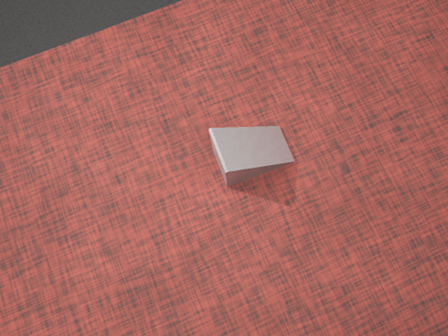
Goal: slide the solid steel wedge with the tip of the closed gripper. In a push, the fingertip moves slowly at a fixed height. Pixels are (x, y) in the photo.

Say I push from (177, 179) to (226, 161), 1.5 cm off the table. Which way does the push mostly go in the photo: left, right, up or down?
right

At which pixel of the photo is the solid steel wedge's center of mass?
(244, 154)

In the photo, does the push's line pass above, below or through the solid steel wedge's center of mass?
Through it

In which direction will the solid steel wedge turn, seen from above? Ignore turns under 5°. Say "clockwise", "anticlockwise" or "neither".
neither
